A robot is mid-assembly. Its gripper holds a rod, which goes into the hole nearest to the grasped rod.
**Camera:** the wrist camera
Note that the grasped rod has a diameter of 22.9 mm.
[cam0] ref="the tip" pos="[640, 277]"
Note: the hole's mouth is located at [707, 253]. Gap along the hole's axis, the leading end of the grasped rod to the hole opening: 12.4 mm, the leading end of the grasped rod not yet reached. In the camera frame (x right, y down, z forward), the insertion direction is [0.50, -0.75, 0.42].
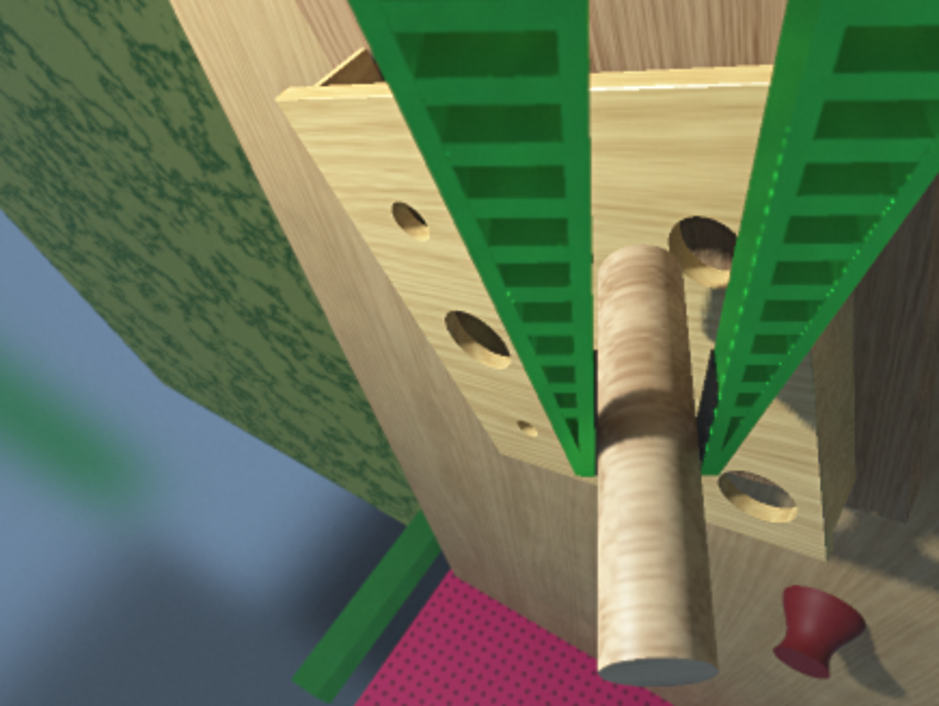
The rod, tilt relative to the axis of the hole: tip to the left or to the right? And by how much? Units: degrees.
27° left
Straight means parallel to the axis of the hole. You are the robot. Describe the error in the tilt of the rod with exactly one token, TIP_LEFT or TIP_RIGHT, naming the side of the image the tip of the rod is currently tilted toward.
TIP_LEFT
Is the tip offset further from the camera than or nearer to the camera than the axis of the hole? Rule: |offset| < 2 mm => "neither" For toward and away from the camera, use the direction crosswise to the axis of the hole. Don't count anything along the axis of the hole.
Further
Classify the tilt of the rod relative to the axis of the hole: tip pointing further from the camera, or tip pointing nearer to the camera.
Further
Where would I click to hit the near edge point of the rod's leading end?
[655, 245]
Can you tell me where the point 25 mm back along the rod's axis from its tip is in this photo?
[643, 349]
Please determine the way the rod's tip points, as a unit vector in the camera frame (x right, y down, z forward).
[0.01, -0.85, 0.52]
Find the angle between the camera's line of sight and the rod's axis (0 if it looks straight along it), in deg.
45
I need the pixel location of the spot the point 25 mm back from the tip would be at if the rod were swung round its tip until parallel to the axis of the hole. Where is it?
[594, 341]
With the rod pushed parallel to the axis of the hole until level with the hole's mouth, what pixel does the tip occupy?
[661, 248]
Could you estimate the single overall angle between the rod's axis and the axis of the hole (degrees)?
30
